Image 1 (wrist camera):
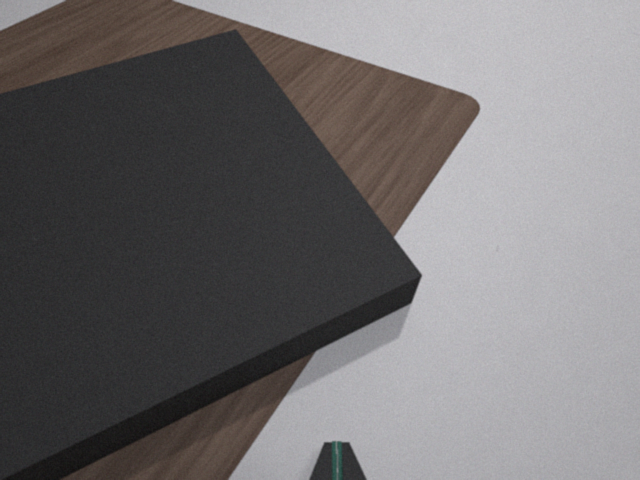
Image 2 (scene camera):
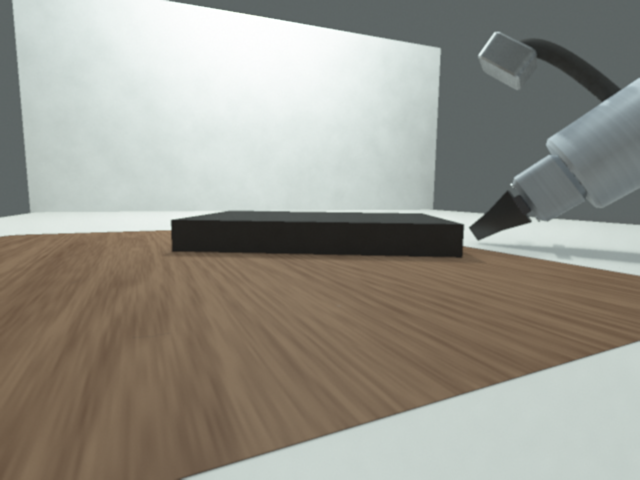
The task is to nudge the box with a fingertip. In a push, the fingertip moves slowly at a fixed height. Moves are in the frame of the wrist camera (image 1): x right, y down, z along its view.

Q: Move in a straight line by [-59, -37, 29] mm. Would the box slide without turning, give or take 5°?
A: No.

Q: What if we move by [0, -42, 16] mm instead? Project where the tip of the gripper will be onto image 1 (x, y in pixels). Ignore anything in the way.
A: [335, 318]

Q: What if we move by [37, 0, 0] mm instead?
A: [452, 458]

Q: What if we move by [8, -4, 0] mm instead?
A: [362, 447]
